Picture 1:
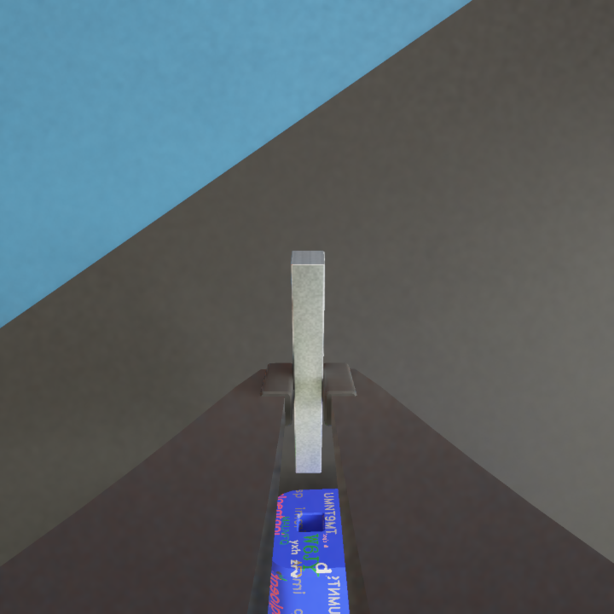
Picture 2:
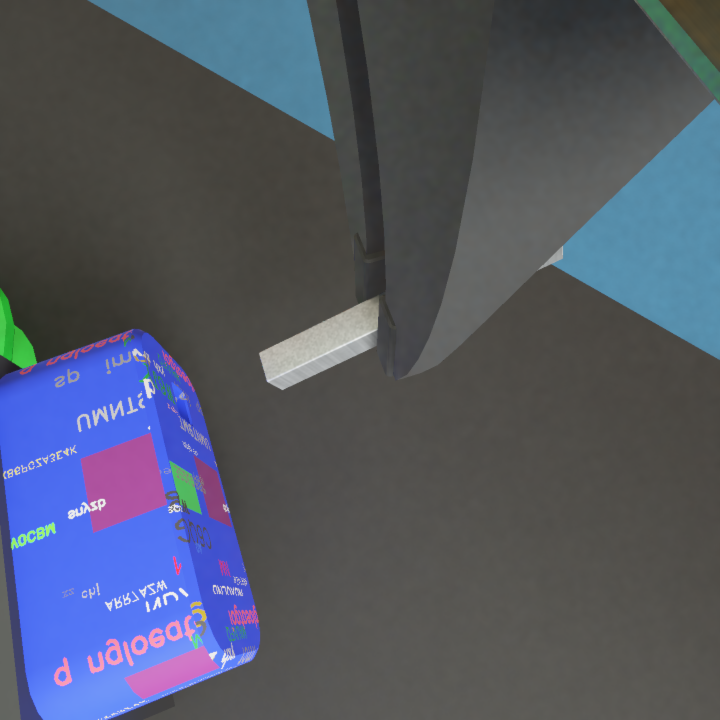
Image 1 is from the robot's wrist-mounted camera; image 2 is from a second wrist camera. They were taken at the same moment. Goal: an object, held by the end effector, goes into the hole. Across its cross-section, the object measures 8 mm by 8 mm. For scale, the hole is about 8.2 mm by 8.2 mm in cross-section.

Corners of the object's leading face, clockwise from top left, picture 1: [295, 453], [320, 453], [321, 473], [295, 473]

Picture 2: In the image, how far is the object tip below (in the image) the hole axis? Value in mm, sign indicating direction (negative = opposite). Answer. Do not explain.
0.0

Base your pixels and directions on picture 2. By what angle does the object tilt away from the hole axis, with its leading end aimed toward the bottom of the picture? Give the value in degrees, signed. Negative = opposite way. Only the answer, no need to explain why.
5

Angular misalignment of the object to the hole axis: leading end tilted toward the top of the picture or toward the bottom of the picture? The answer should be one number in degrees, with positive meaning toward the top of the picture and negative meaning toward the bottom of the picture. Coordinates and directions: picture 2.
-5
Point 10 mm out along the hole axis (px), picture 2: [223, 389]
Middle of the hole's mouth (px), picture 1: [310, 522]
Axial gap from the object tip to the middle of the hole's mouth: 21.9 mm

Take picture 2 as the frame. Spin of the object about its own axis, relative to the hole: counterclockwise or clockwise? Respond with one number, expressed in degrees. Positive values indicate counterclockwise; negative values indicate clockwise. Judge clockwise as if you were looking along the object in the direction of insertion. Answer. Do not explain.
0

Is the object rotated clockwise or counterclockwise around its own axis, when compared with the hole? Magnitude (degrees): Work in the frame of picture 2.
0°
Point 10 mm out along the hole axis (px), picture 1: [309, 495]
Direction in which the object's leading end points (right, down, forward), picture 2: [-0.89, 0.41, 0.19]
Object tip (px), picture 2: [270, 371]
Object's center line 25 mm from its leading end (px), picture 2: [364, 326]
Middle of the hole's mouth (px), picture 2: [182, 404]
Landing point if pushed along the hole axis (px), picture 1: [310, 522]
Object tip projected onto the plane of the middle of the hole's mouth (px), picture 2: [182, 404]

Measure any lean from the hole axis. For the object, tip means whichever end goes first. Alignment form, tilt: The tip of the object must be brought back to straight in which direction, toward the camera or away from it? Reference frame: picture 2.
The tip must be brought back 15° toward the camera.

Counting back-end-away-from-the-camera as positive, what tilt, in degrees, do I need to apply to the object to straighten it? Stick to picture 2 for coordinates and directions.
15 degrees
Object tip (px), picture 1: [308, 462]
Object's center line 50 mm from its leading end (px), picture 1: [308, 330]

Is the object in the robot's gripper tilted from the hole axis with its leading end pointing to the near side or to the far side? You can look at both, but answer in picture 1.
Far side

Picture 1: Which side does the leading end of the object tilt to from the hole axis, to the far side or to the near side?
Far side
